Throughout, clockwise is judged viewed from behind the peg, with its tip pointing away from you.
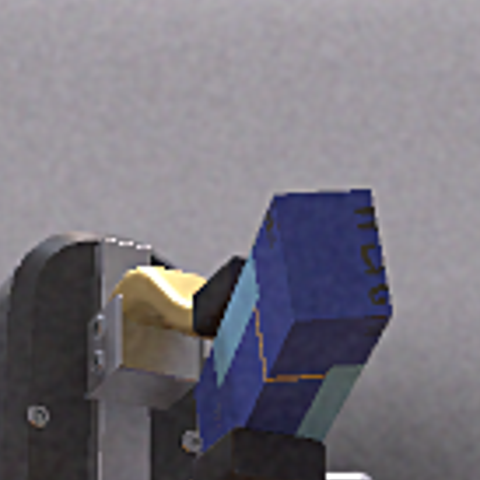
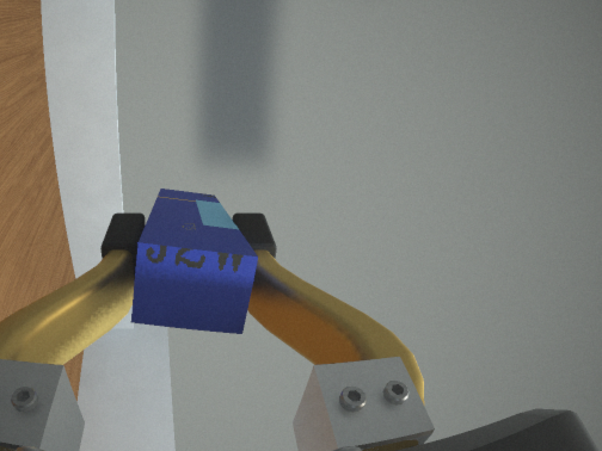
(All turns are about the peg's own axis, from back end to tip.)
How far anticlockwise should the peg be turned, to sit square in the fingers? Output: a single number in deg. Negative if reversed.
8
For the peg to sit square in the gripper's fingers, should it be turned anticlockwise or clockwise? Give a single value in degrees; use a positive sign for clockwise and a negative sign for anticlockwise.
-8
